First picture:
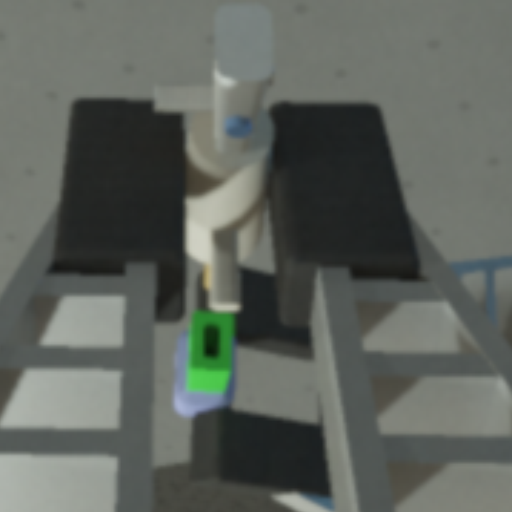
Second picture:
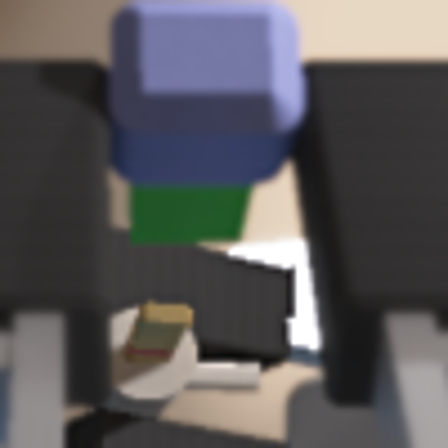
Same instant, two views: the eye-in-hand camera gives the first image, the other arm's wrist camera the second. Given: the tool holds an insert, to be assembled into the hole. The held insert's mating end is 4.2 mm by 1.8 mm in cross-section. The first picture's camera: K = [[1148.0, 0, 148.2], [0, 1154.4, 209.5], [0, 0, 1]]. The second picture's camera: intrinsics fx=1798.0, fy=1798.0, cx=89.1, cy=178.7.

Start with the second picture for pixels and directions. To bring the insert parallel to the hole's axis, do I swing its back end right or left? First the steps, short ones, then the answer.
Tip at (166, 312)
30 mm back along its center line: (123, 404)
If it were straight, that would be at (154, 405)
The difference has a component of 30.5 px left
At about 10.34 px/mm, that's 30.5 / 10.34 = 2.9 mm
Its back end leans asin(2.9 / 30) = 6° that way, so its tip points right
So: Right

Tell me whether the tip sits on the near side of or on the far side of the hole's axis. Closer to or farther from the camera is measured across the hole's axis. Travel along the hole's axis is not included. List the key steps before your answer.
The second picture: tip at (166, 312), hole at (185, 208)
The first picture: tip at (213, 272), hole at (211, 341)
Let g be the gap along the axis, d the offset away from the second picture's camera, and s the offset to the right in the second picture
s ≈ -0.3 mm
In the second picture it looks 8.6 mm out along the axis: 0.36 g - 0.93 d = 8.6
In the first picture it looks -1.3 mm across the axis (right is positive): -0.95 d + 0.31 s = -1.3
Solving: g = 27.2 mm, d = 1.3 mm
So: Far side
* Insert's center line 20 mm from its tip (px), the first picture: (225, 182)
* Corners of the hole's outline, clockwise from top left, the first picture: (203, 323), (220, 323), (219, 359), (202, 358)
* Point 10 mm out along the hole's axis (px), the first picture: (216, 319)
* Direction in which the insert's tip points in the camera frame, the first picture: [0.00, 0.45, 0.89]
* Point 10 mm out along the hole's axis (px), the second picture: (178, 257)
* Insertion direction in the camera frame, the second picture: [0.00, -0.37, -0.93]
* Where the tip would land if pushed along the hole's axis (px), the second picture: (182, 190)
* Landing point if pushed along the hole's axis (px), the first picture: (201, 339)
